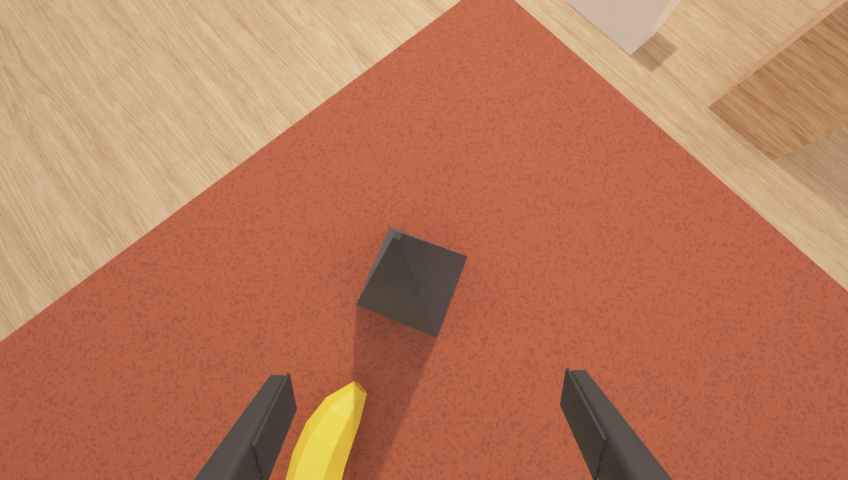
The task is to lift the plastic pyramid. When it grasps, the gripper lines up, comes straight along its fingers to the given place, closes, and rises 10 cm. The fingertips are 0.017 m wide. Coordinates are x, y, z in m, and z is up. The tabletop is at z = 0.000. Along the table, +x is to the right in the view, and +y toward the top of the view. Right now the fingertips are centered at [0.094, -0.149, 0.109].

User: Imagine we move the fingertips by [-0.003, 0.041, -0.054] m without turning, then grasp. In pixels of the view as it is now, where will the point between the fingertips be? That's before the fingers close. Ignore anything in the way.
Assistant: [421, 289]

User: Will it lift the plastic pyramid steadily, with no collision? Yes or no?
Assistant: Yes

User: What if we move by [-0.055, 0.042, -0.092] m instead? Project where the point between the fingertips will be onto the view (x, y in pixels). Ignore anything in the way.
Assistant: [342, 292]

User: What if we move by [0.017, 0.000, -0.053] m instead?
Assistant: [460, 370]
